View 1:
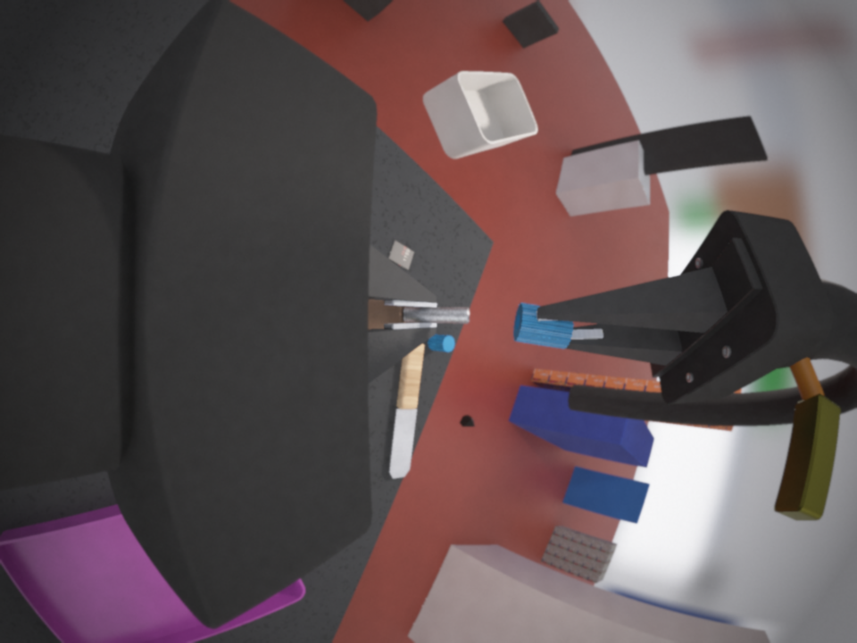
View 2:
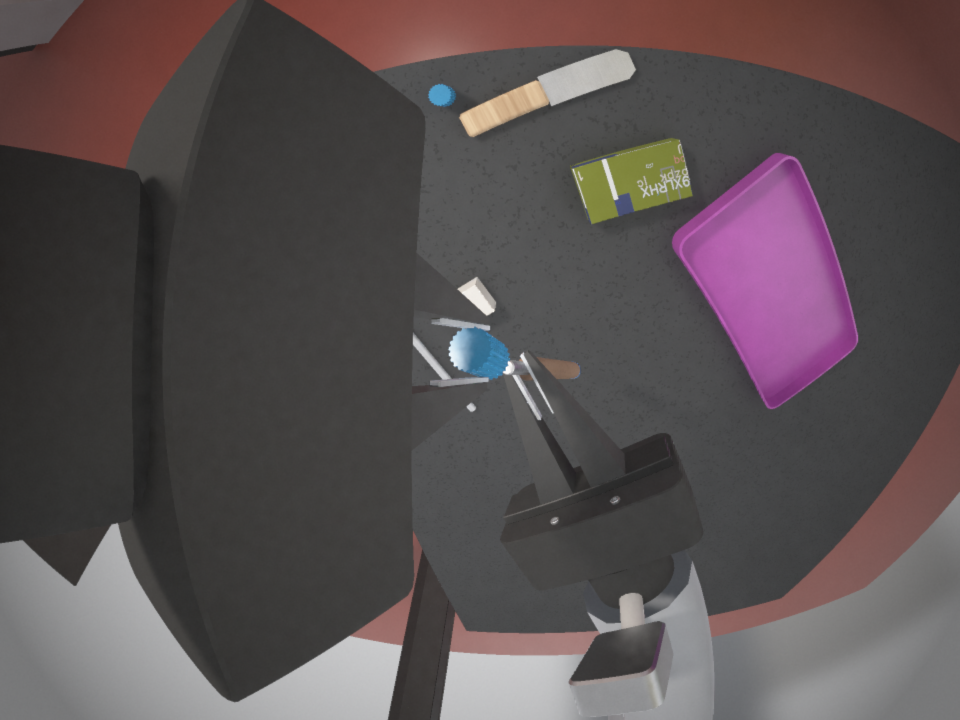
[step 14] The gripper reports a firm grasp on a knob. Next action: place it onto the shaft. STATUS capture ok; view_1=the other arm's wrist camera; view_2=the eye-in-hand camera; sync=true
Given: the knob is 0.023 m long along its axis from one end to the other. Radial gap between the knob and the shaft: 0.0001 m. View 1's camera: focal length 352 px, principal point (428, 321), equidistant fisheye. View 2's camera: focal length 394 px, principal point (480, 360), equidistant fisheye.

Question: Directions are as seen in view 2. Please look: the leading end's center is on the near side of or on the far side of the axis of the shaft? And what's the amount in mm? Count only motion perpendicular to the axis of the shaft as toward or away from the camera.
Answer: 1.1 mm to the near side

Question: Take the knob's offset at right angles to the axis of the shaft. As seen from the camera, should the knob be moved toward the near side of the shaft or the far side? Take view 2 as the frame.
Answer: far

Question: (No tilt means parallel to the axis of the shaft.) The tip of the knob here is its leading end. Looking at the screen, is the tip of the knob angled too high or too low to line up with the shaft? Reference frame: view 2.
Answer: Too low

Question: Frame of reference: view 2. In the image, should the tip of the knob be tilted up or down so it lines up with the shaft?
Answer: up

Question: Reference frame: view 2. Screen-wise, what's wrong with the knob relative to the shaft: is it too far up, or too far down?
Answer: It's too far up on the screen.

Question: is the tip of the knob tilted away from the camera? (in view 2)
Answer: yes

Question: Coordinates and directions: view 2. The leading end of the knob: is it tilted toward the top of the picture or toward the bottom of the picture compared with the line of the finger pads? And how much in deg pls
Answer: 10 deg down
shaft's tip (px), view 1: (469, 315)
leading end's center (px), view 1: (517, 321)
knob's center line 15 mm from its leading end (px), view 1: (550, 327)
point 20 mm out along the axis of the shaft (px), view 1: (516, 316)
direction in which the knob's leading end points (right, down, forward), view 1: [-0.99, -0.16, 0.05]
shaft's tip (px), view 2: (507, 367)
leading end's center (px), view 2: (490, 359)
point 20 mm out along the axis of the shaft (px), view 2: (488, 366)
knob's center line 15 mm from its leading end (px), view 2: (477, 352)
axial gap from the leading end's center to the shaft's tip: 21.0 mm
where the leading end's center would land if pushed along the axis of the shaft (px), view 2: (509, 361)
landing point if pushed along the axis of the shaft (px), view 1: (469, 321)

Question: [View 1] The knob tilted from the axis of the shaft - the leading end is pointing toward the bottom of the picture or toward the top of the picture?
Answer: up

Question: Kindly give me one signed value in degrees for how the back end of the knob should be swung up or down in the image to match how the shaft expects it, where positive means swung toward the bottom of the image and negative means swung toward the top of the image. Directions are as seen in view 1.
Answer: -8°
